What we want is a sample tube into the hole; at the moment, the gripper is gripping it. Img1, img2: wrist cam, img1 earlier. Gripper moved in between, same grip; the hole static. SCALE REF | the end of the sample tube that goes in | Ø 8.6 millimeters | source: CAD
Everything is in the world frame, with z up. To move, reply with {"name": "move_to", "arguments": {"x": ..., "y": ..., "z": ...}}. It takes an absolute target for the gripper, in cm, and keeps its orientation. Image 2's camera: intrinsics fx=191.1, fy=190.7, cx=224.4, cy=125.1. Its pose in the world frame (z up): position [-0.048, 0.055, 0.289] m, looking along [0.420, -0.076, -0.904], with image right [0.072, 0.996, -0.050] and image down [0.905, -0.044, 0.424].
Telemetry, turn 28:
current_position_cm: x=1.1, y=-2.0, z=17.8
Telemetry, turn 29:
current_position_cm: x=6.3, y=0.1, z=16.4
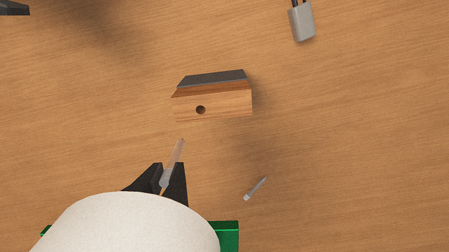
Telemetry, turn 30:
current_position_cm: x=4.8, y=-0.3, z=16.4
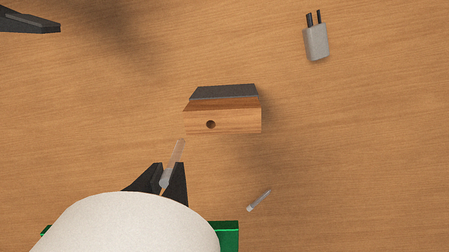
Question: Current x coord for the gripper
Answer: 4.8
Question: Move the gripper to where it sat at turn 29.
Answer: {"name": "move_to", "arguments": {"x": 6.3, "y": 0.1, "z": 16.4}}
